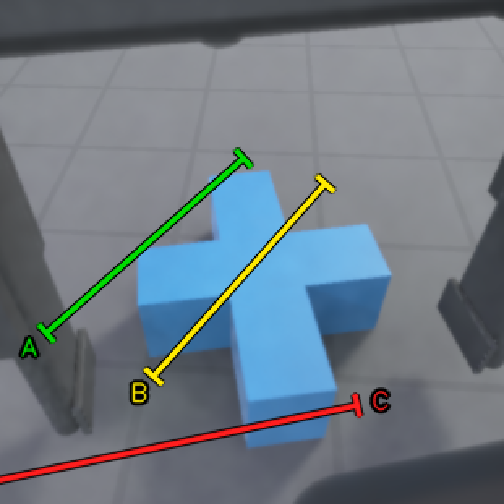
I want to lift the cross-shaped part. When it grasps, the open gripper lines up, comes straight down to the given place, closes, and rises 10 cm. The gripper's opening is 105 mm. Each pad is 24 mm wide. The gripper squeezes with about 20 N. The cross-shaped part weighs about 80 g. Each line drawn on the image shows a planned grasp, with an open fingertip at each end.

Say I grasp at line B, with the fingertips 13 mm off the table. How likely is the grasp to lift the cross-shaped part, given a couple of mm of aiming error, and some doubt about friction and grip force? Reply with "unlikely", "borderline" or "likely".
likely
